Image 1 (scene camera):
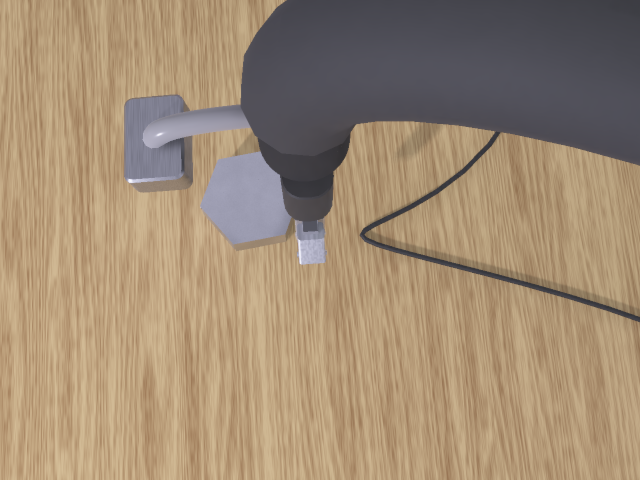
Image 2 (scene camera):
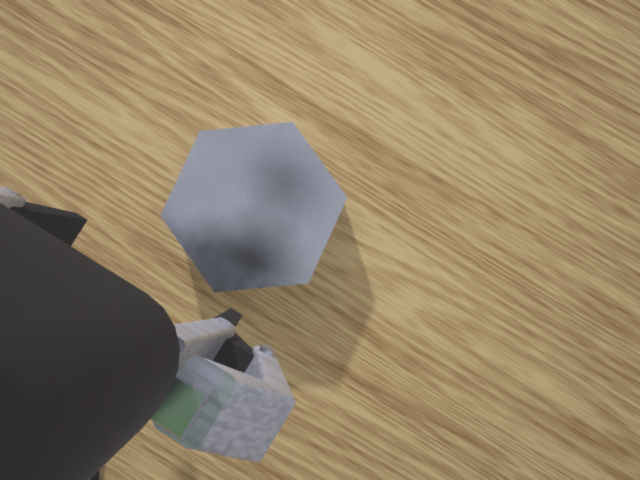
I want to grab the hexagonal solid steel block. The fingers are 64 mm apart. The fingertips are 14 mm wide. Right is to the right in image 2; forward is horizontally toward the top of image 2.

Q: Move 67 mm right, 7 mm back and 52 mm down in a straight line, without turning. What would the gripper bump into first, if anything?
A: The hexagonal solid steel block
